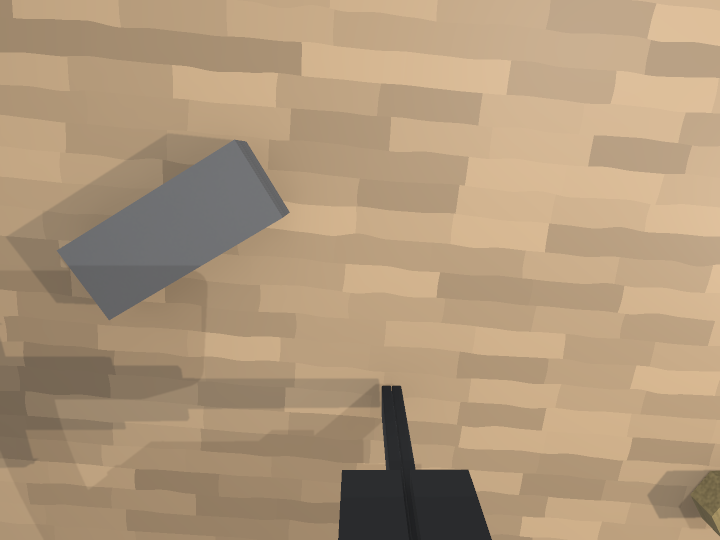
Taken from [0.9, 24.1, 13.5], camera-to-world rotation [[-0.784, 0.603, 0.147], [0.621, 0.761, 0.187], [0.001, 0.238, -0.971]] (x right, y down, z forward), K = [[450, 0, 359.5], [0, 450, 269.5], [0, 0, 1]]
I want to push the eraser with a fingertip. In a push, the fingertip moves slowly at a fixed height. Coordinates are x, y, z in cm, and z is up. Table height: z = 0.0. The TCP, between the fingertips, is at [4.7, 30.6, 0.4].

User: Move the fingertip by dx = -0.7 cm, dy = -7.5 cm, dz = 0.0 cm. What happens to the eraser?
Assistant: It slides, and turns counterclockwise by about 20° (seen from above).
